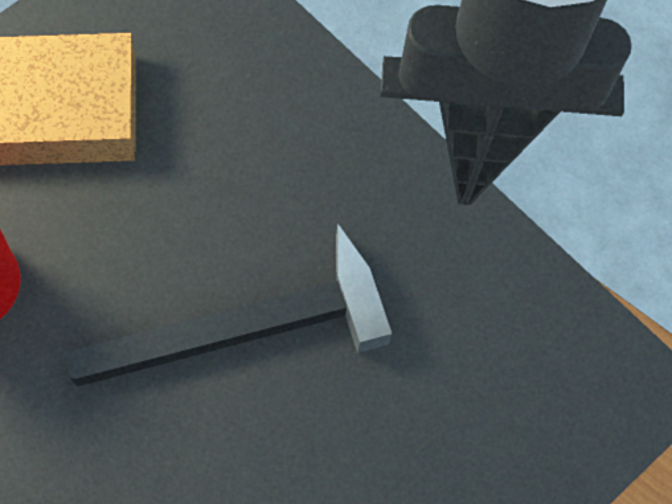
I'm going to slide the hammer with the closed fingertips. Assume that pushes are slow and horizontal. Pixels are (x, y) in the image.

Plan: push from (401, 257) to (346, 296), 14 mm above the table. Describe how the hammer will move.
It slides along with almost no turn.
